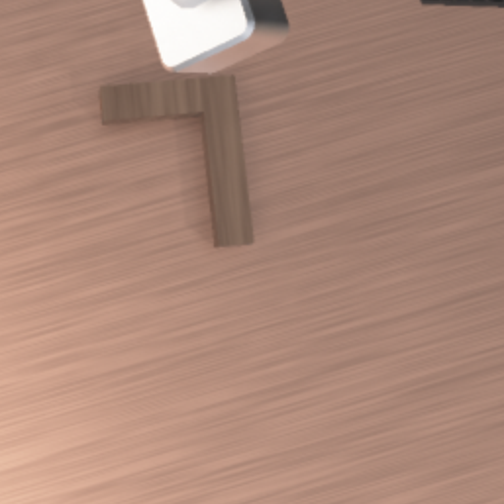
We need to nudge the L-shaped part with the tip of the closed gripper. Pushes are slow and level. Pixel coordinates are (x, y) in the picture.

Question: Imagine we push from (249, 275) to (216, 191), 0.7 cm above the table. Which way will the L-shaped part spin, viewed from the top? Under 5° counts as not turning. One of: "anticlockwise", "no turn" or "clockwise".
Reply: no turn
